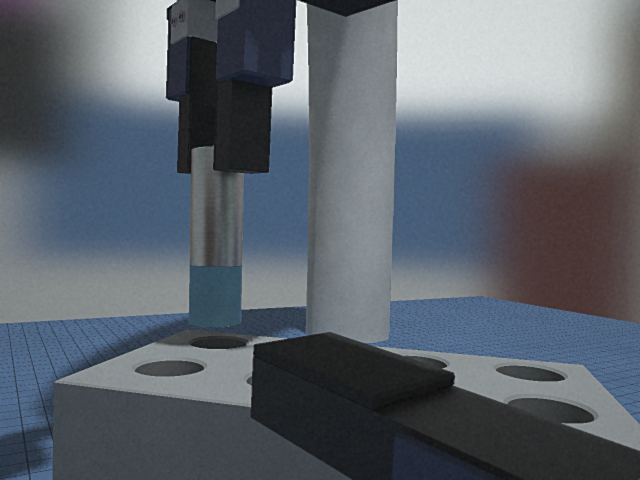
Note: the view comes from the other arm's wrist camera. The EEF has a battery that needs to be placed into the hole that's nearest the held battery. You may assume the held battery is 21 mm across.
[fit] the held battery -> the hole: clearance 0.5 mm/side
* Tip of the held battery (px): (215, 323)
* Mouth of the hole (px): (218, 342)
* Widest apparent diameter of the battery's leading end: 52 px
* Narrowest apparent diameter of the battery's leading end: 9 px
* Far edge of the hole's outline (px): (218, 336)
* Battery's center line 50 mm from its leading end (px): (217, 199)
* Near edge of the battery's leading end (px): (214, 328)
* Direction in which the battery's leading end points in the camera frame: [-0.02, 1.00, 0.02]
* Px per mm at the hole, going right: 2.6
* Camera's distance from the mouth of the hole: 22.2 cm
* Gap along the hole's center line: 6 mm
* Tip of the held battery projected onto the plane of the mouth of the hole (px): (214, 339)
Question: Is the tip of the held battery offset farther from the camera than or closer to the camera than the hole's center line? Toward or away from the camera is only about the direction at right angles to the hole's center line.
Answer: Farther
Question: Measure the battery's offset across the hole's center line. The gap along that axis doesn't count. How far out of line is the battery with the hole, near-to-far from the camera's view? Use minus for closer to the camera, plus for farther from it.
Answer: +5 mm
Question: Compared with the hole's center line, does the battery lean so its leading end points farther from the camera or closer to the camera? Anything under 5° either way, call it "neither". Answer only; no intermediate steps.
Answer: neither
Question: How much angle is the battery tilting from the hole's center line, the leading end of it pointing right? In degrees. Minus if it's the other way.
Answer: +1
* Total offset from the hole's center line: 6 mm
